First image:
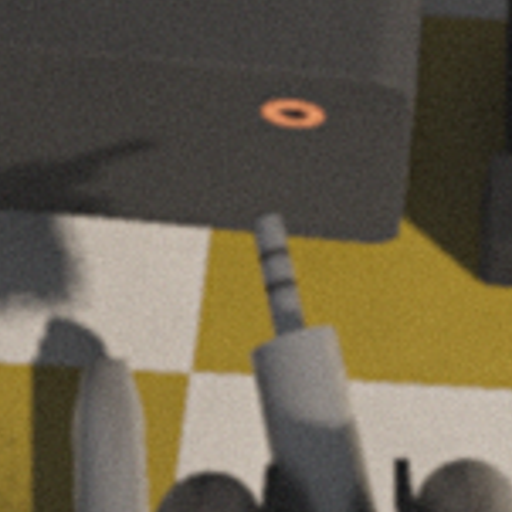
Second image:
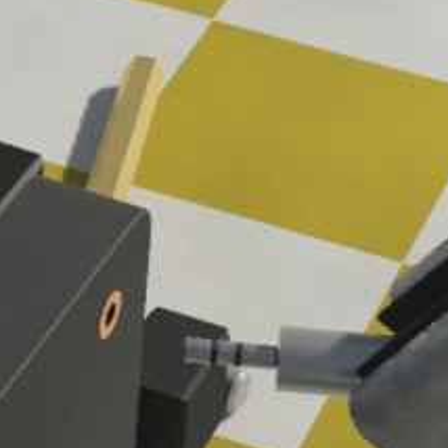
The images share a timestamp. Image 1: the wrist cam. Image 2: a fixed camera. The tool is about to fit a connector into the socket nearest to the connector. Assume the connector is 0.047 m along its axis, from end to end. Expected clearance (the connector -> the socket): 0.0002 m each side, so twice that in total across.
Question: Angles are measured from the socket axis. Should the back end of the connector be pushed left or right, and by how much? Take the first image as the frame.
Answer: Left, 20.6°
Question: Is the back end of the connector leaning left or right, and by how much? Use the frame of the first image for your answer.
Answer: Right, 20.6°
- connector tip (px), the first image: [265, 215]
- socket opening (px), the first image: [293, 113]
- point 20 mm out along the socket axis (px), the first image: [269, 287]
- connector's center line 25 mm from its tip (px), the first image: [316, 453]
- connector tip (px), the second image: [181, 349]
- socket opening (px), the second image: [110, 314]
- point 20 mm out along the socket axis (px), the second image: [236, 356]
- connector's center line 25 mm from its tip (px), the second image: [354, 365]
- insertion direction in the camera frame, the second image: [-0.90, -0.29, 0.33]
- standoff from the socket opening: 12.1 mm
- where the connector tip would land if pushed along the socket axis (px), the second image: [105, 324]
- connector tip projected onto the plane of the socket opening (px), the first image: [280, 114]
